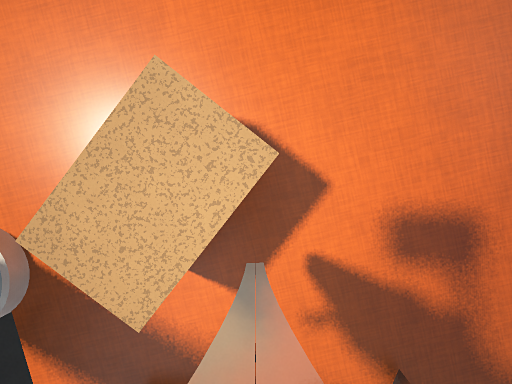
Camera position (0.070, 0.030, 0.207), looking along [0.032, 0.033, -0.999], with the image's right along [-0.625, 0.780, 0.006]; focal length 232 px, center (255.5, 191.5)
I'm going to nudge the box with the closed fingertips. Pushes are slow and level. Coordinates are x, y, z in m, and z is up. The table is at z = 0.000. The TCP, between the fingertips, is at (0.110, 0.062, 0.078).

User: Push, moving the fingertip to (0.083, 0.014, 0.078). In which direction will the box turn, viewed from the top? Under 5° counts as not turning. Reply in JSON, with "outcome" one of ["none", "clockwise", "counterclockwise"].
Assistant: {"outcome": "counterclockwise"}

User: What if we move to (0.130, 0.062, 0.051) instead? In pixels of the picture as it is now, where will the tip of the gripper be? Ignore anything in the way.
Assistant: (237, 280)

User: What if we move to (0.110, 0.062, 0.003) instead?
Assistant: (254, 240)

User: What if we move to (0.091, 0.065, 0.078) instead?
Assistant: (279, 250)

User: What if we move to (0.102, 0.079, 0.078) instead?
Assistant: (287, 280)

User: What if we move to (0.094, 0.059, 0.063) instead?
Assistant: (267, 241)

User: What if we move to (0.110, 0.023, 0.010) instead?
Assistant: (218, 213)

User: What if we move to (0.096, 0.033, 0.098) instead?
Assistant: (225, 228)

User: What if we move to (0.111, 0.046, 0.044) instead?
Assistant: (236, 240)
